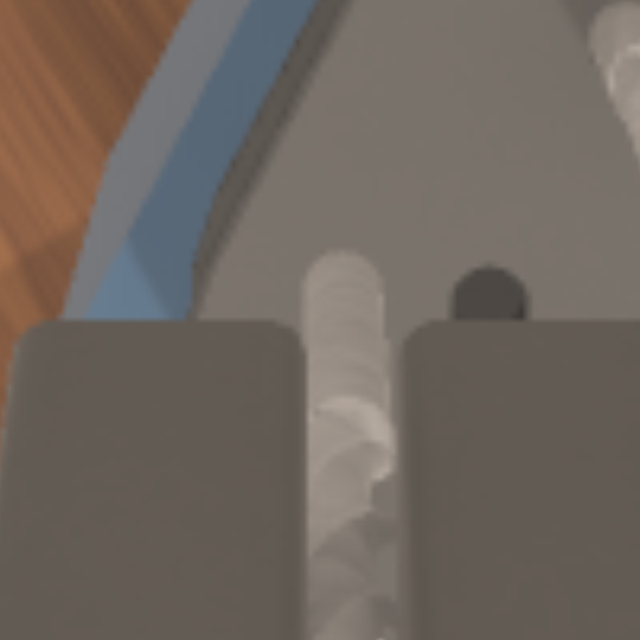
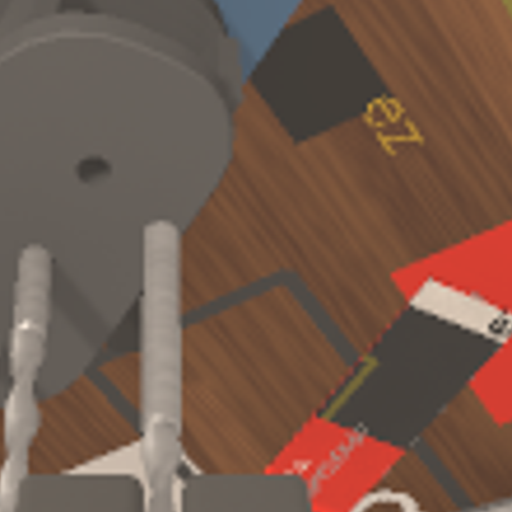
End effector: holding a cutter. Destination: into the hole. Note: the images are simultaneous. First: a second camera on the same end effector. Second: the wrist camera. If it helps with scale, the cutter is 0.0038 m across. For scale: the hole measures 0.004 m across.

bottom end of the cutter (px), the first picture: (342, 289)
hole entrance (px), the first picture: (489, 306)
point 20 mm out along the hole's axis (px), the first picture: (510, 411)
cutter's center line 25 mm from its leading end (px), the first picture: (346, 427)
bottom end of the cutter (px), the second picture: (160, 232)
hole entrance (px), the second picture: (93, 171)
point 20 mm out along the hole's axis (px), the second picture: (88, 297)
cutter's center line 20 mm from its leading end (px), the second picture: (162, 369)
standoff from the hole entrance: 7.3 mm
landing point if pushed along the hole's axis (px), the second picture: (160, 188)
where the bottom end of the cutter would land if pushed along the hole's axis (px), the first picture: (341, 255)
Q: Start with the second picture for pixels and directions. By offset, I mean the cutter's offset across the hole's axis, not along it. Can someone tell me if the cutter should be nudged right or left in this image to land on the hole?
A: It should be nudged left.
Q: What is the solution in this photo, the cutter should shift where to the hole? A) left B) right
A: A
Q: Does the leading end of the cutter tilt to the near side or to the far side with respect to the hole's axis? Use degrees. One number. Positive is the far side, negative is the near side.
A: 0
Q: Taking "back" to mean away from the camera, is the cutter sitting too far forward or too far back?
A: too far back
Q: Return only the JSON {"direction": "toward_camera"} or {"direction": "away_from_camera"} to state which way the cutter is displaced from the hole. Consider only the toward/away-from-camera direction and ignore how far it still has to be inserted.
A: {"direction": "away_from_camera"}
